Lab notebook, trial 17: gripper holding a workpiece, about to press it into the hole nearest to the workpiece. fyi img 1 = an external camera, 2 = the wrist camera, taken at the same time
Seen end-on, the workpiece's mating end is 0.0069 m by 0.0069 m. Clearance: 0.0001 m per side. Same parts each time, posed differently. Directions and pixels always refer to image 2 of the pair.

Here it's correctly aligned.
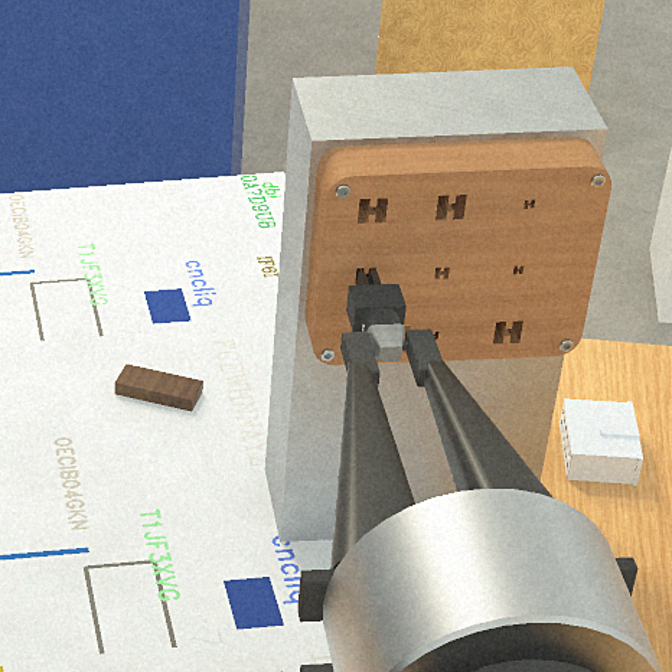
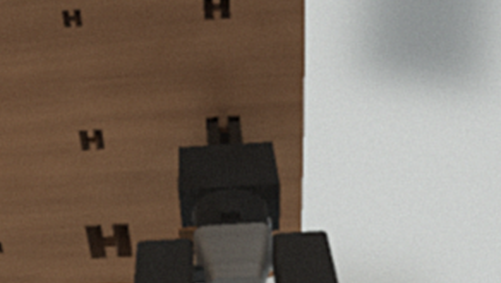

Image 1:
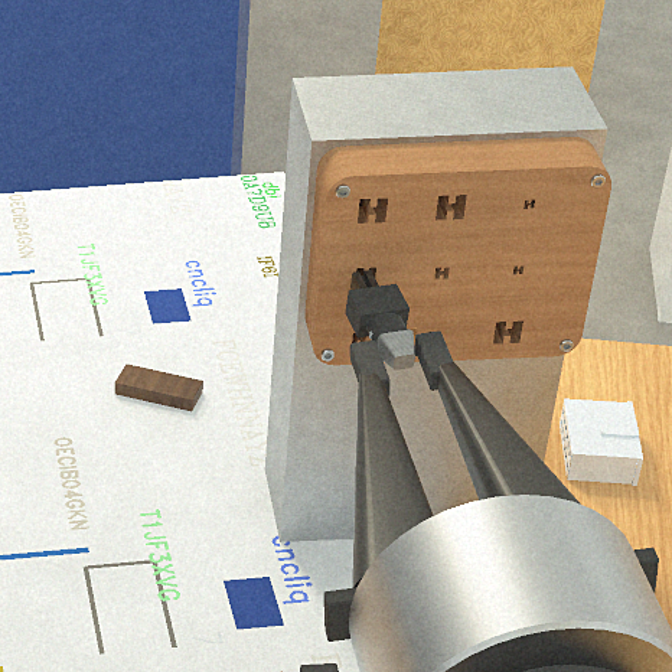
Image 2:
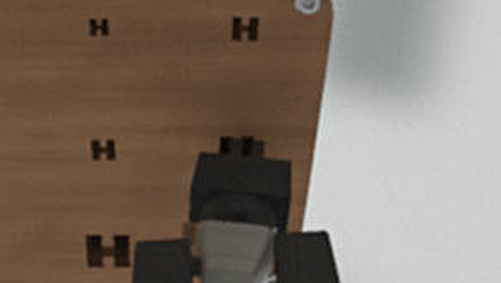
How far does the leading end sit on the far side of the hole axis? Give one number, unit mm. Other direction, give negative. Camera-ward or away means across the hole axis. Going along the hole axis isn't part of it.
0

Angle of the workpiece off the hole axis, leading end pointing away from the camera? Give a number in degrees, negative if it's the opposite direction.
+8

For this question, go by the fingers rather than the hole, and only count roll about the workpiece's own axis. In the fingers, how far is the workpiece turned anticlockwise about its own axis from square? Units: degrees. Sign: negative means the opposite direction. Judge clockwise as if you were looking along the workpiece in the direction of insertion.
-6

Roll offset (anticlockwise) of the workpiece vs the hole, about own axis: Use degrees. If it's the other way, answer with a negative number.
0

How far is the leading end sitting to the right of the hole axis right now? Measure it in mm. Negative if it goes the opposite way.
+2

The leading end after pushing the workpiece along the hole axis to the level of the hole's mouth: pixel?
(246, 151)

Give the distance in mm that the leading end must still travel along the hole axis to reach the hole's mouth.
1 mm

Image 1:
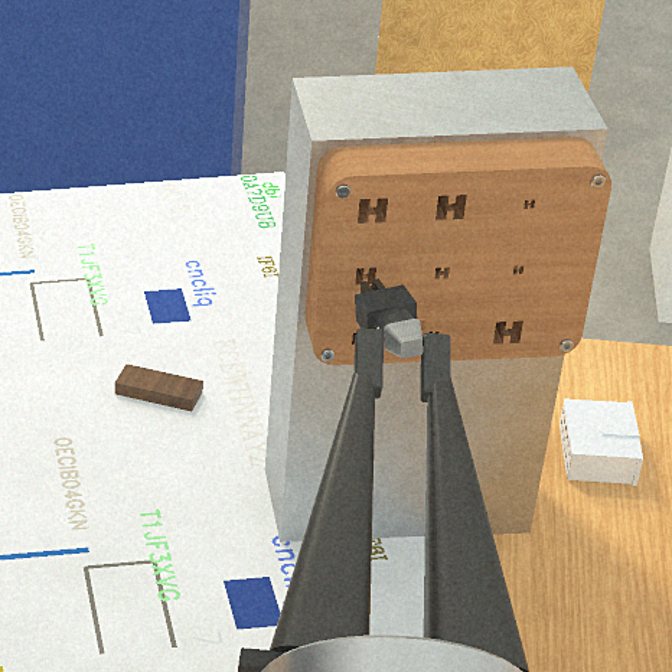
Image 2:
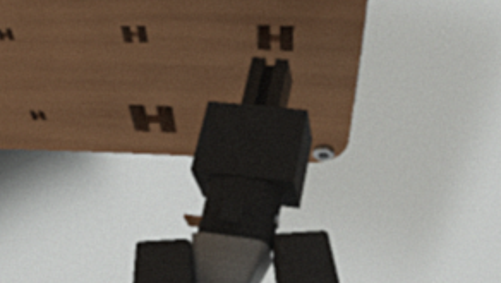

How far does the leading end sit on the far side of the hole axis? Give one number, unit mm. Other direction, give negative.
0

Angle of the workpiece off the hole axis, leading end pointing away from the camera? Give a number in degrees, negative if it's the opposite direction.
-8

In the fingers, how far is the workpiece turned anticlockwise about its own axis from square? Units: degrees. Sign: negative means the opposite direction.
+10

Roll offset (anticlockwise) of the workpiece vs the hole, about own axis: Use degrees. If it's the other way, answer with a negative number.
+6

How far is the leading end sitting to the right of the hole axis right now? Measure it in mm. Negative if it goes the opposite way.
0

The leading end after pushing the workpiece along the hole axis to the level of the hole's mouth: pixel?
(275, 38)

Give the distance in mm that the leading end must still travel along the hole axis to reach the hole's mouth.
8 mm
